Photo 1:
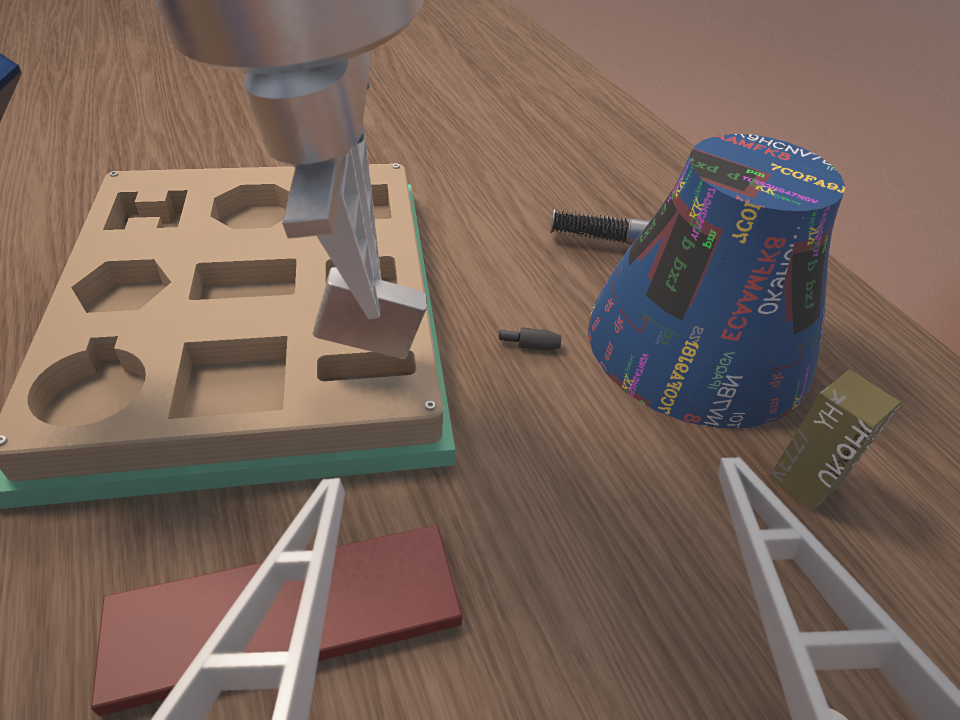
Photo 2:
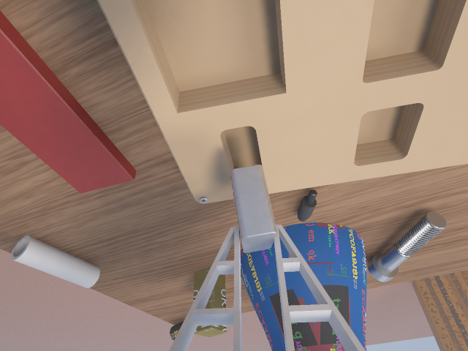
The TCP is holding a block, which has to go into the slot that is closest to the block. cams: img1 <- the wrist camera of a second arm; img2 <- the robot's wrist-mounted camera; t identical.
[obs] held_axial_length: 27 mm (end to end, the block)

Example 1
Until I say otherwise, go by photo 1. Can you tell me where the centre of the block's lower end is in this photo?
x=361, y=339
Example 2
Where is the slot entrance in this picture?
x=366, y=365
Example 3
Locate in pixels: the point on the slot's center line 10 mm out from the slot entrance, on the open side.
x=365, y=348
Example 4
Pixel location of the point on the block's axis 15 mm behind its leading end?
x=370, y=312
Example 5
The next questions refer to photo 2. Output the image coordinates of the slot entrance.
x=244, y=160
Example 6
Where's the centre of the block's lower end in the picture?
x=246, y=184
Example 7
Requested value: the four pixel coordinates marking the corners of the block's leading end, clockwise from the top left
x=229, y=169, x=262, y=163, x=259, y=195, x=233, y=199
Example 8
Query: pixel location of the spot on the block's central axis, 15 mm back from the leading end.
x=252, y=216
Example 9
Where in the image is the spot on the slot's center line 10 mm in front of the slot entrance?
x=245, y=176
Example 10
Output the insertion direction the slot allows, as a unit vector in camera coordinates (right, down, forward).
[-0.05, -0.76, 0.65]
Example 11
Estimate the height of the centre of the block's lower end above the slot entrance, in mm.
15.7
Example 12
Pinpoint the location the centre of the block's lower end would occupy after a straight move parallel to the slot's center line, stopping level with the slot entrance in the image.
x=243, y=158
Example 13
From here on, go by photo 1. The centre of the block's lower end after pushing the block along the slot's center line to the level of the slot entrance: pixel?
x=363, y=365
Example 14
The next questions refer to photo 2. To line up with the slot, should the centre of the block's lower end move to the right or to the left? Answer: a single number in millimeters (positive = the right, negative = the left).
0.1
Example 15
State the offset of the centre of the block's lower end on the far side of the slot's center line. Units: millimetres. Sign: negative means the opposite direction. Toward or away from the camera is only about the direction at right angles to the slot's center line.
-1.4
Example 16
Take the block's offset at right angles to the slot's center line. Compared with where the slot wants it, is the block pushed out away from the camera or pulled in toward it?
Pulled in
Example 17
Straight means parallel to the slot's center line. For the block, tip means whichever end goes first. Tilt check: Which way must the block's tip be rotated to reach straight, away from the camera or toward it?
The tip must be rotated 18.7° away from the camera.
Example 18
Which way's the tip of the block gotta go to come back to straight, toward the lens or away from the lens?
Away
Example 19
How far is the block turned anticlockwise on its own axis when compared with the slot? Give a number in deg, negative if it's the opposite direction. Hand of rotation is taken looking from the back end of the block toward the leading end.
-5.8
